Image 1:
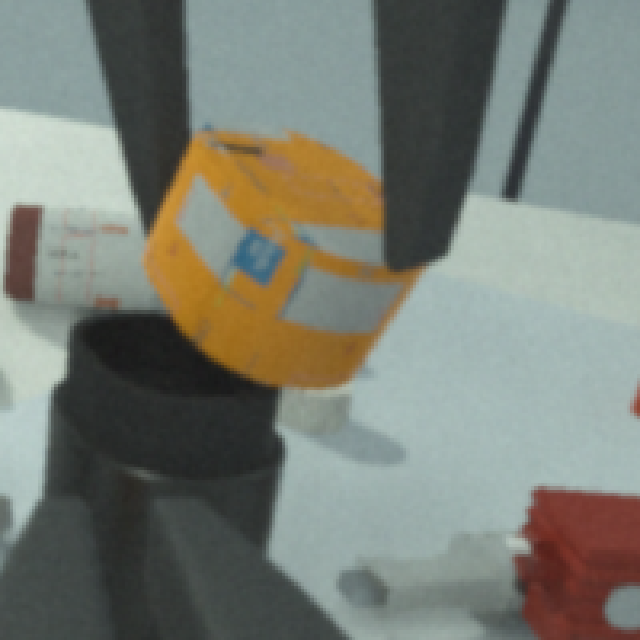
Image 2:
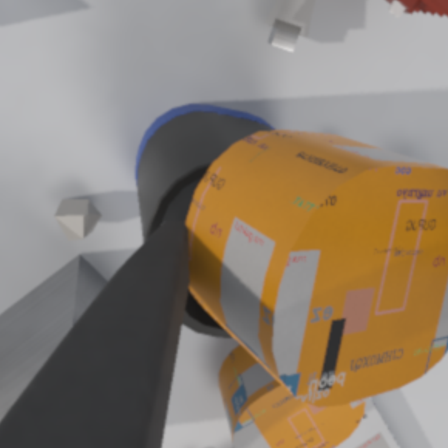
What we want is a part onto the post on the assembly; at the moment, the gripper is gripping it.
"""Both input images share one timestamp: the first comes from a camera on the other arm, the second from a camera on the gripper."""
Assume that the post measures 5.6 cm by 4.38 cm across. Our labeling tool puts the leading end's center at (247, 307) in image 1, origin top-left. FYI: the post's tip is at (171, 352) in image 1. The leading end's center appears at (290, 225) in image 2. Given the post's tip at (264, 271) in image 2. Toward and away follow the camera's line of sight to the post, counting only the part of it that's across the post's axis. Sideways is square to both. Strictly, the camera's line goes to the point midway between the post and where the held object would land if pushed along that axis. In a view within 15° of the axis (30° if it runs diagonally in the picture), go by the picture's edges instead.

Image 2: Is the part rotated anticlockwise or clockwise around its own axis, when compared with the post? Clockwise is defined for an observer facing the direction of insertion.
anticlockwise
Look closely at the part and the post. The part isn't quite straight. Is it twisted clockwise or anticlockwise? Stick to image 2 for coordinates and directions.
anticlockwise
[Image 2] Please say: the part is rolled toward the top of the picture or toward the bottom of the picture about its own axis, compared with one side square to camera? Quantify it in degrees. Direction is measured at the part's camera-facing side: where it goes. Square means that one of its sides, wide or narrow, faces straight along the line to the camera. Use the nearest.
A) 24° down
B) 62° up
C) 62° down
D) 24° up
A
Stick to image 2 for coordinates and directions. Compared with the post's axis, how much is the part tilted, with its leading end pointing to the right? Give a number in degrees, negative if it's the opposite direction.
-19
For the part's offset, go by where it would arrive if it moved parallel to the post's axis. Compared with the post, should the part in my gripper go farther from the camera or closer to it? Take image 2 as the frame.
It should go farther from the camera.
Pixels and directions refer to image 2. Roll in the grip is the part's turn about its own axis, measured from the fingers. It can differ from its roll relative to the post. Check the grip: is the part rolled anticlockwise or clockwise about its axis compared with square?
clockwise
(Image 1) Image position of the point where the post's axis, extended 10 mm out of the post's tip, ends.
(176, 313)
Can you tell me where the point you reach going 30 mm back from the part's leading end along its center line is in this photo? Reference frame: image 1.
(303, 202)
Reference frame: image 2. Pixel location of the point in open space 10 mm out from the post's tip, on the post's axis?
(274, 292)
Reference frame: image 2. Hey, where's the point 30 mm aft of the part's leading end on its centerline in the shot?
(380, 275)
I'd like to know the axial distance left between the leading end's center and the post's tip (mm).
10.1 mm
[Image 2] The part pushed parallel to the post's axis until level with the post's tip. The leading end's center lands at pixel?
(279, 207)
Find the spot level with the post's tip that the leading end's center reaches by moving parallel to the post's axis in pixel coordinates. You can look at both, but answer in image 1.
(241, 345)
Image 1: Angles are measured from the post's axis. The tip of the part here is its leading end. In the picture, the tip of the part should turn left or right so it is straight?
right
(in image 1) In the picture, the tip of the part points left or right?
left
